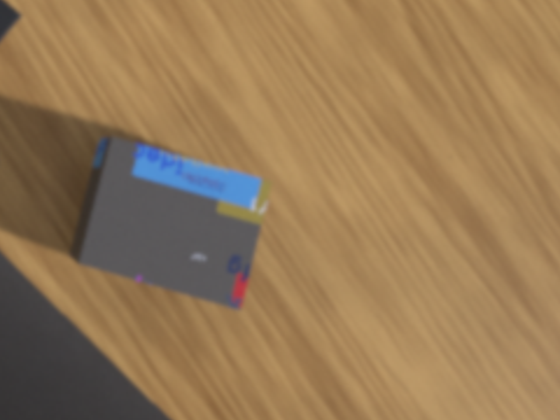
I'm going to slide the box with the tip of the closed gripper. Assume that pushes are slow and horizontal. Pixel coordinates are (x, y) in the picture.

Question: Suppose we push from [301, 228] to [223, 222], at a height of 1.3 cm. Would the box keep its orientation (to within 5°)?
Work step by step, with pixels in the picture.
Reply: In the picture, it goes mostly left.
The center of mass is at [166, 220].
The push's line passes through the center of mass.
Pushing left, through the center of mass, slides it with almost no turn.
Answer: Yes
